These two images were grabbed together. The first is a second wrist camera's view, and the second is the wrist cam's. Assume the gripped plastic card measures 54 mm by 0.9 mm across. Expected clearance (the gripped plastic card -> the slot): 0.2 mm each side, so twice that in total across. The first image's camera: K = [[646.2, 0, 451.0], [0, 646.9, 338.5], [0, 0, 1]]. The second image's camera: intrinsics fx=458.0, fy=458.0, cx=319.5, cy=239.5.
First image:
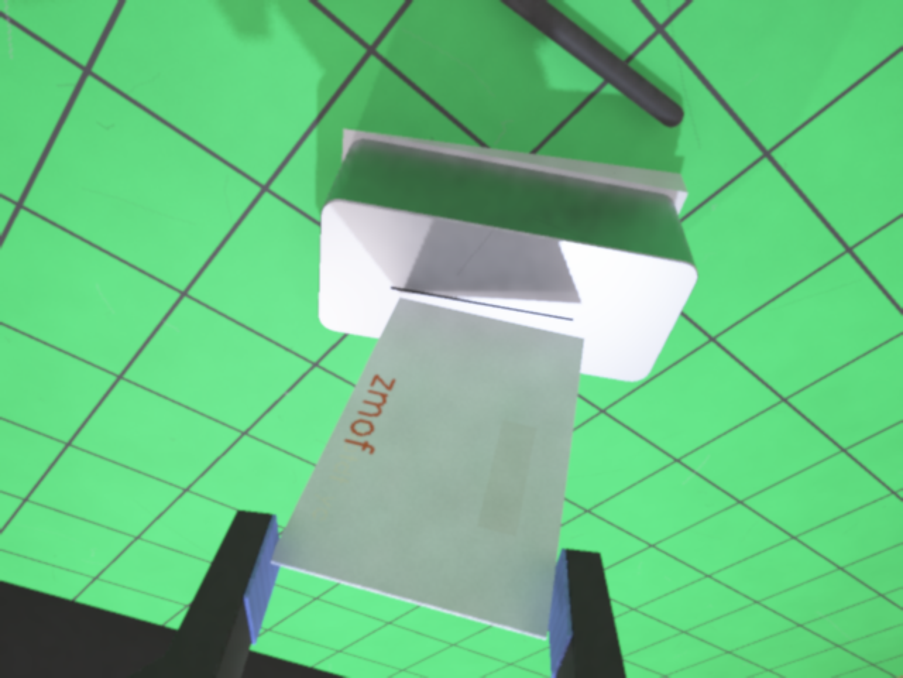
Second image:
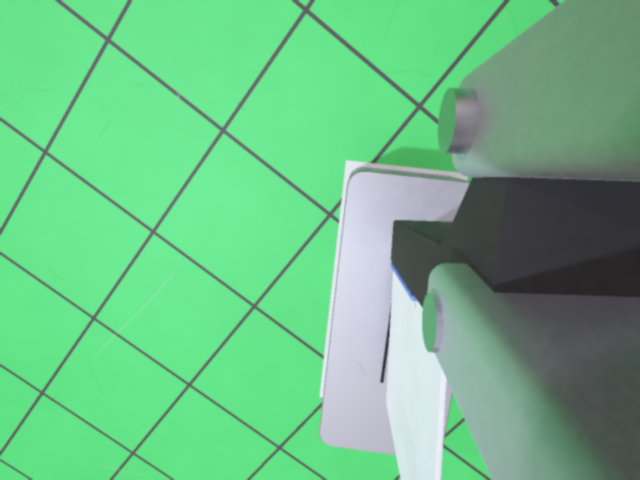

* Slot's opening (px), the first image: (482, 303)
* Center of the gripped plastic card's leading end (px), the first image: (490, 317)
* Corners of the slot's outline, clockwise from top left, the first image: (393, 286), (571, 317), (569, 321), (393, 290)
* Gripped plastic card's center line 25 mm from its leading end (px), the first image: (472, 377)
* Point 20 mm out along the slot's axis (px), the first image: (478, 350)
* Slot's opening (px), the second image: (391, 312)
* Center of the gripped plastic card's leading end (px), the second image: (391, 324)
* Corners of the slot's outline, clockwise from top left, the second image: (400, 239), (403, 239), (383, 380), (380, 380)
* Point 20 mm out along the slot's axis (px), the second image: (396, 334)
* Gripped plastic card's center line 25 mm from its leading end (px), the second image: (399, 344)
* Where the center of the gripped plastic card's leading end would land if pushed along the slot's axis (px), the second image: (390, 319)
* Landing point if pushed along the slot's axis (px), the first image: (491, 305)

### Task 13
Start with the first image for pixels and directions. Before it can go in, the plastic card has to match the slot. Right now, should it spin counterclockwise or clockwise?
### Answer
clockwise

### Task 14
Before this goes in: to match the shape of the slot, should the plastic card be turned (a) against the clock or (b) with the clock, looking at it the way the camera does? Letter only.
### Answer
b

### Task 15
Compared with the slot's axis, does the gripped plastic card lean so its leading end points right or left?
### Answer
Right

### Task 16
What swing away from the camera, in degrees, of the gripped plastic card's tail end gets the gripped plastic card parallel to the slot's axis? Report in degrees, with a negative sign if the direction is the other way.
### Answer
0.6

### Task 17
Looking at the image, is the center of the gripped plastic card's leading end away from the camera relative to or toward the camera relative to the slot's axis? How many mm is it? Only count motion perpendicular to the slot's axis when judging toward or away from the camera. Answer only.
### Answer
0.5 mm away

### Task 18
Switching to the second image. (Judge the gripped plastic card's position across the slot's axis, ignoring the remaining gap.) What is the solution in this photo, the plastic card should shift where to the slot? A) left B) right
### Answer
B

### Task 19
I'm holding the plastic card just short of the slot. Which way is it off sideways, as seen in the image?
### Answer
Left.
